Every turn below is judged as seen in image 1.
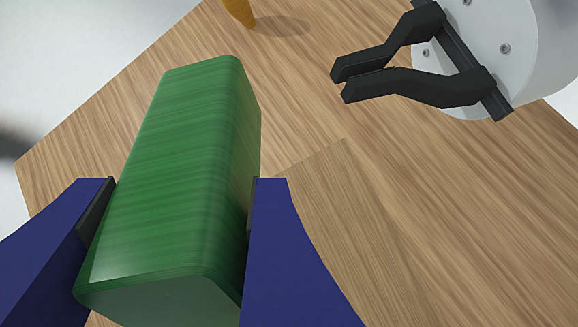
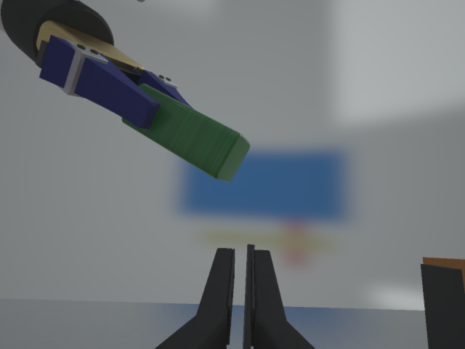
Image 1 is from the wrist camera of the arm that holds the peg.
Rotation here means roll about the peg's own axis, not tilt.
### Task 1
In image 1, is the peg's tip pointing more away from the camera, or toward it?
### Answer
Away
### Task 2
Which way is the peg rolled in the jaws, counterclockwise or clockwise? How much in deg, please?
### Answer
15° counterclockwise
